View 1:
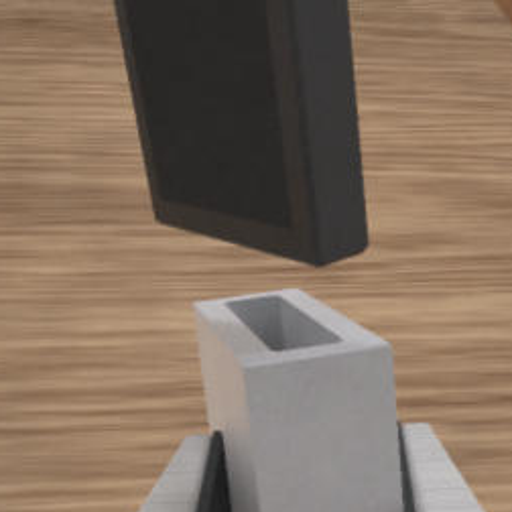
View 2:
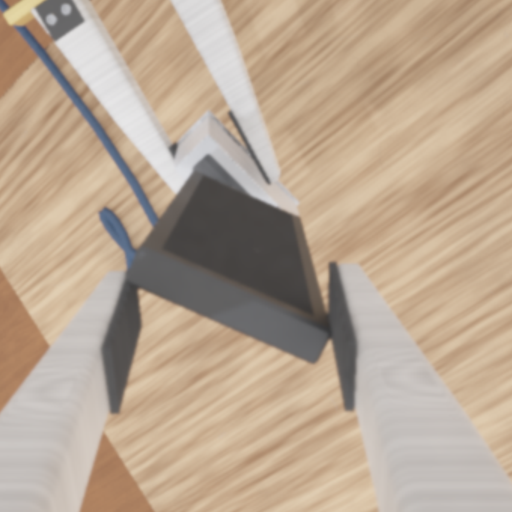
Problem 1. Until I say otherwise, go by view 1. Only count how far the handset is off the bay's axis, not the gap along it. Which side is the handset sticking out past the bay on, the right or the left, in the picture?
left
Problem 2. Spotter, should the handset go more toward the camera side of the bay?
No
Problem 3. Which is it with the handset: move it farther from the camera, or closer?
Move it farther from the camera, 2.3 mm.
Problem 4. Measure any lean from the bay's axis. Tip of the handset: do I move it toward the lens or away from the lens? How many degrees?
Toward the lens, 9°
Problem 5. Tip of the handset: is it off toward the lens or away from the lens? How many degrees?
Away from the lens, 9°
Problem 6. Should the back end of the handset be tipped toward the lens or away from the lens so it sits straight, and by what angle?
Away from the lens, 9°
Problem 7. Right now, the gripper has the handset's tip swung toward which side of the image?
Right
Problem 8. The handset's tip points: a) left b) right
b
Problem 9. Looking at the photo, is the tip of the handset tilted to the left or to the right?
To the right.
